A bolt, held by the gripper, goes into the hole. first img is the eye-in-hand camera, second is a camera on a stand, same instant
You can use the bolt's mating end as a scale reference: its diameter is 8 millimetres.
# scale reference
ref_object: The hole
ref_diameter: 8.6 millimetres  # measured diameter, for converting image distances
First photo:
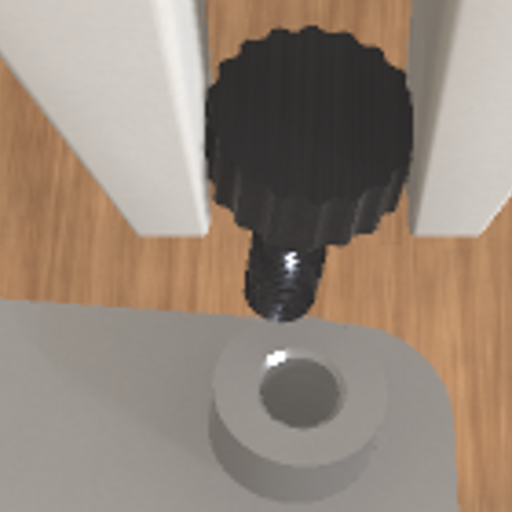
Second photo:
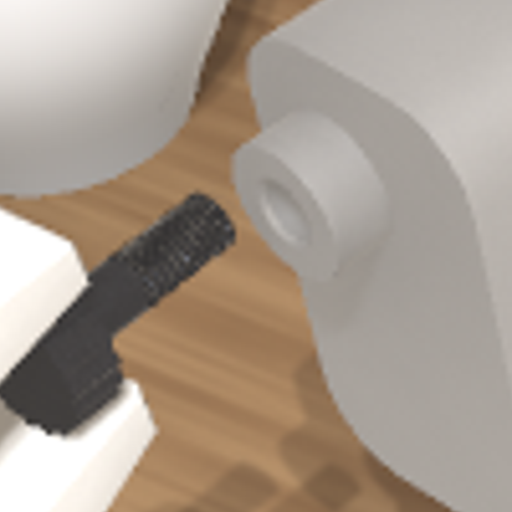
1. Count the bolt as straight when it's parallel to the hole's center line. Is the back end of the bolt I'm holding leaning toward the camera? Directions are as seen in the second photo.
Yes.
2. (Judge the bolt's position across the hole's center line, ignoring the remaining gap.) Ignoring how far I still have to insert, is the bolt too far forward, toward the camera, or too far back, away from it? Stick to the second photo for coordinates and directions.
It's too far back.
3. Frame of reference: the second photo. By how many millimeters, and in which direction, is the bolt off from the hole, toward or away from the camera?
8.9 mm away from the camera
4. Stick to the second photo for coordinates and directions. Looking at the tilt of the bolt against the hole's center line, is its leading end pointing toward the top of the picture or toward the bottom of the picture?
Up
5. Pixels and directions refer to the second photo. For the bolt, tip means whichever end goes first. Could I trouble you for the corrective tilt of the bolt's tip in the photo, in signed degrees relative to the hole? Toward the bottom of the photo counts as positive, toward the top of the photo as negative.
+3.5°
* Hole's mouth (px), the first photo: (300, 388)
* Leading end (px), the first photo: (280, 292)
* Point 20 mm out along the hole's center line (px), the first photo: (323, 281)
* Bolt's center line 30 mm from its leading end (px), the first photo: (311, 128)
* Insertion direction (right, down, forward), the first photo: [-0.11, 0.52, 0.85]
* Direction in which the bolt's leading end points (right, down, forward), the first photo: [-0.11, 0.44, 0.89]
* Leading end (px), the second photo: (213, 218)
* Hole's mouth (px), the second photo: (284, 213)
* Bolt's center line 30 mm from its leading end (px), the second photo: (33, 357)
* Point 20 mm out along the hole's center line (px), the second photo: (156, 300)
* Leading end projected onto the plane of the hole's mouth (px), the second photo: (238, 201)
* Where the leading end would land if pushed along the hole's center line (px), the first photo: (276, 313)
